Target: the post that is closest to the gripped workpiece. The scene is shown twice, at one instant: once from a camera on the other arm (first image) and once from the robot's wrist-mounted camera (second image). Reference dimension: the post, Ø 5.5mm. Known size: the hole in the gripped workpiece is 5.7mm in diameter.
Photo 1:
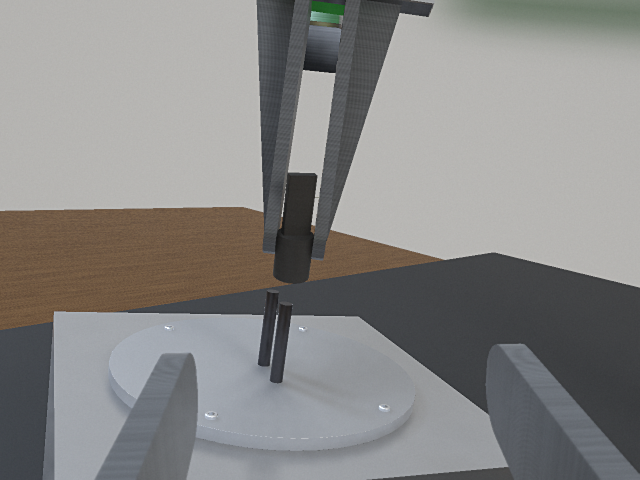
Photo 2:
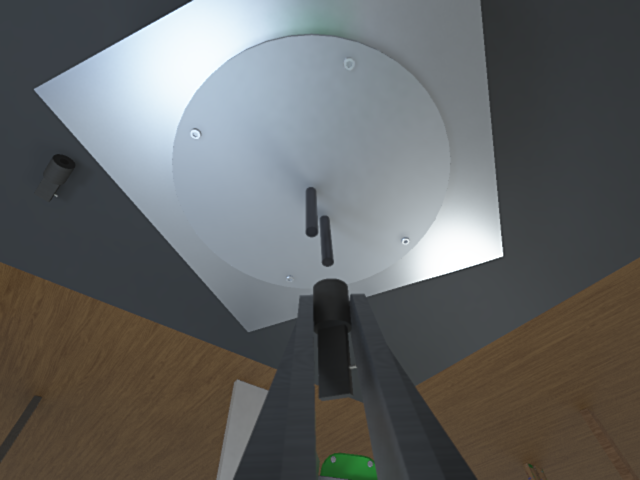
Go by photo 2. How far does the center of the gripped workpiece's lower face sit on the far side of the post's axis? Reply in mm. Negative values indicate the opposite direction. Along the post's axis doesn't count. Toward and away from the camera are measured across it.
+3.3
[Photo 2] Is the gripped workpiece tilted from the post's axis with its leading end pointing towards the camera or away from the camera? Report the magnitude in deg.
11 deg towards
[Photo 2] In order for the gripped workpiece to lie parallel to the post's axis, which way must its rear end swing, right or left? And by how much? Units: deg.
1 deg right
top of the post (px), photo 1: [286, 303]
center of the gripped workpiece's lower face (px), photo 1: [290, 276]
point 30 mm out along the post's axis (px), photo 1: [295, 232]
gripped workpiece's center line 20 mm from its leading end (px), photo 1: [296, 230]
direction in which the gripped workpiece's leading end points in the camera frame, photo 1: [-0.12, 0.92, 0.36]
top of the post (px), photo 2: [327, 262]
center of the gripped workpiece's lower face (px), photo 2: [330, 287]
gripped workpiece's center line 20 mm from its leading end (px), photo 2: [332, 332]
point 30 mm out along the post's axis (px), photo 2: [332, 315]
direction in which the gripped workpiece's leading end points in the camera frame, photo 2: [-0.02, -0.75, 0.66]
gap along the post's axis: 12.5 mm
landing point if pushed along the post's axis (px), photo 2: [328, 267]
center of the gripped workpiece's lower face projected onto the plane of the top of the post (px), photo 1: [286, 305]
